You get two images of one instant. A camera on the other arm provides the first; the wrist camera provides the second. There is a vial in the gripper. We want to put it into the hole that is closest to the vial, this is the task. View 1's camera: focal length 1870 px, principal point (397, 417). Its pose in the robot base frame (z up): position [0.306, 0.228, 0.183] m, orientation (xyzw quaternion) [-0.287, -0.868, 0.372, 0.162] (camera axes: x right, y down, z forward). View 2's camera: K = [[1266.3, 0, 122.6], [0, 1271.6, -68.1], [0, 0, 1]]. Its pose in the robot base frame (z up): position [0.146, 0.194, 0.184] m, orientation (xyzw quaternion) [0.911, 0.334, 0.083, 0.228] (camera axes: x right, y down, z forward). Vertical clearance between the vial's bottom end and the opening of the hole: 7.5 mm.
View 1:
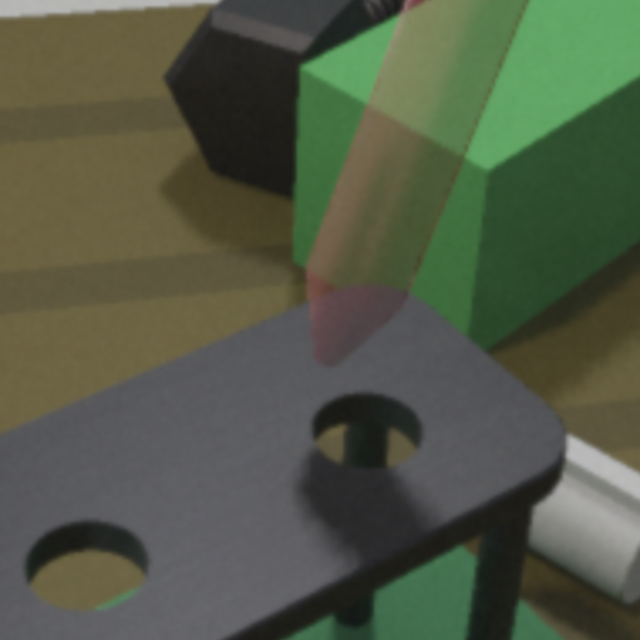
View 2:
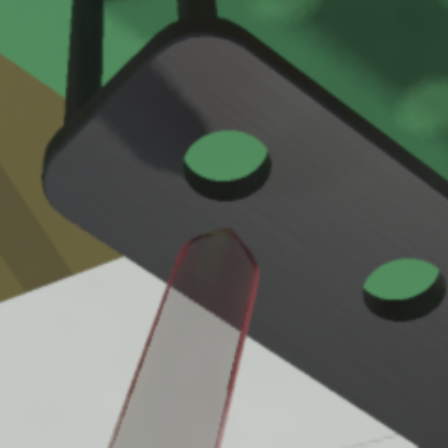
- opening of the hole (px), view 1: (367, 429)
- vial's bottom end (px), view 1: (325, 360)
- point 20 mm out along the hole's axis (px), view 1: (380, 265)
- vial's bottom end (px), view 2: (227, 236)
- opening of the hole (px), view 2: (227, 166)
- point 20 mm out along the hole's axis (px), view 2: (240, 283)
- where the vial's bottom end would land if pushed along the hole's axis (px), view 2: (222, 195)
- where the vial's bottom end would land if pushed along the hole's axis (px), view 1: (322, 419)
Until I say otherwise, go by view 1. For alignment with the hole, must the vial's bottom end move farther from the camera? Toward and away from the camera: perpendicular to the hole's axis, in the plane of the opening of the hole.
no
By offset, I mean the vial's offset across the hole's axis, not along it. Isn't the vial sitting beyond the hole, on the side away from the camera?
Yes
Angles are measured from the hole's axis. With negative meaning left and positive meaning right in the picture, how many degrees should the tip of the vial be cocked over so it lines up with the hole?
16°
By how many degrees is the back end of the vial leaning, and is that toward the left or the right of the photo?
16°, toward the right.
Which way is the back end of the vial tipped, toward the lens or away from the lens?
Away from the lens
